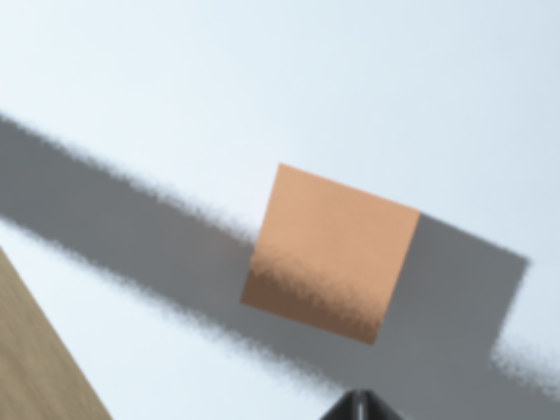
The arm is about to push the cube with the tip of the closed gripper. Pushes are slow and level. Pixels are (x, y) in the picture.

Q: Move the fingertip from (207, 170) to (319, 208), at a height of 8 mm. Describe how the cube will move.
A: It slides, and turns clockwise by about 30° (seen from above).
